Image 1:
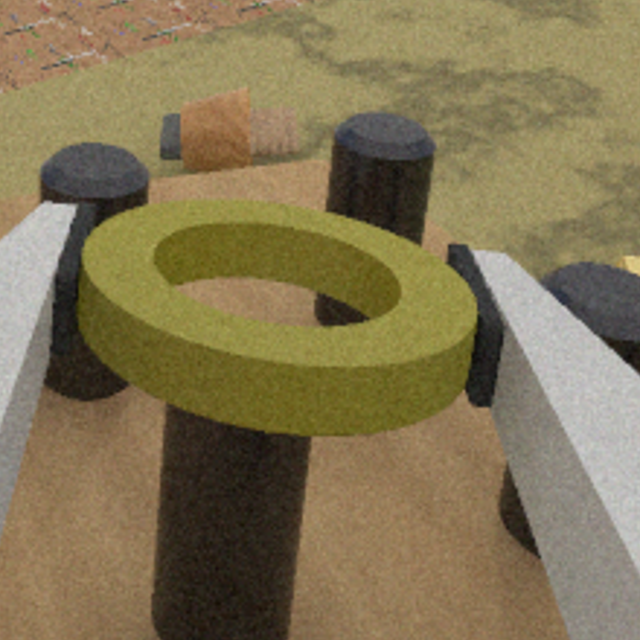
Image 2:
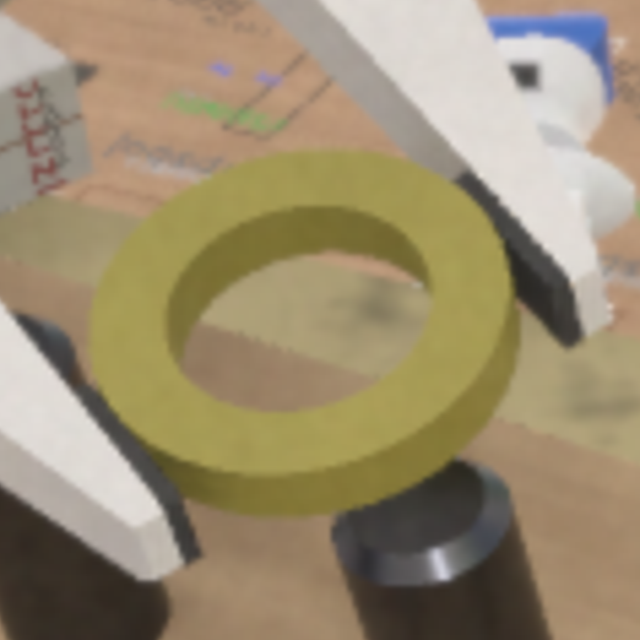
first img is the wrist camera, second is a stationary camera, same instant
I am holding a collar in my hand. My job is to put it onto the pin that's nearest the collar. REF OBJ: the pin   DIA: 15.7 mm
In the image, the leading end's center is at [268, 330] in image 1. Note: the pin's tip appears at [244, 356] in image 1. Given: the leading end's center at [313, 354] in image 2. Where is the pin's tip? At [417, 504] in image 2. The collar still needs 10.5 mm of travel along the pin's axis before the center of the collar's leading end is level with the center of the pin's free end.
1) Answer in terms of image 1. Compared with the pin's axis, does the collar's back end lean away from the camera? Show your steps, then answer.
If it were straight, the collar would be seen about 57° from end-on
It's seen about 64° from end-on
Its back end leans 64 - 57 = 7° away from the camera, so its leading end points towards the camera
=> yes
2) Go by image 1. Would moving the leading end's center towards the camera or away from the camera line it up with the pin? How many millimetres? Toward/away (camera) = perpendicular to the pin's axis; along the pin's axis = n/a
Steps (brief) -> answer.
Image 1: leading end at [268, 330], pin at [244, 356]
Image 2: leading end at [313, 354], pin at [417, 504]
Let g be the gap along the axis, d the offset away from image 1's camera, and s the offset to the right in image 1
s ≈ 2.1 mm
In image 1 it looks 2.6 mm out along the axis: 0.83 g + 0.56 d - 0.01 s = 2.6
In image 2 it looks 14.4 mm out along the axis: 0.74 g - 0.65 d - 0.16 s = 14.4
Solving: g = 10.4 mm, d = -10.8 mm
=> away, 10.8 mm
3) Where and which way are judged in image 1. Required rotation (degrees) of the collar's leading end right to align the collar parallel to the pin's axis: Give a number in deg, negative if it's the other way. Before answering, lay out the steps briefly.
Leading end at [268, 330]
10 mm back along its center line: [280, 227]
If it were straight, that would be at [278, 233]
The difference has a component of 2.5 px right
At about 11.26 px/mm, that's 2.5 / 11.26 = 0.2 mm
Its back end leans asin(0.2 / 10) = 1° that way, so its leading end points left
=> 1
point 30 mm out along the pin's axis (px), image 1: [269, 88]
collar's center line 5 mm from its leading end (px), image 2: [300, 315]
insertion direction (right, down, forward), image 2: [0.13, 0.62, 0.77]
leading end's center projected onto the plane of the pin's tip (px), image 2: [342, 445]
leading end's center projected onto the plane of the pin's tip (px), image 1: [258, 425]
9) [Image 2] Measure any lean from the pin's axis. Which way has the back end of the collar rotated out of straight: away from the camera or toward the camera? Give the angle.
Toward the camera, 8°
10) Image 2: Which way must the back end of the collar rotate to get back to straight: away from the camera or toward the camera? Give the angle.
Away from the camera, 8°
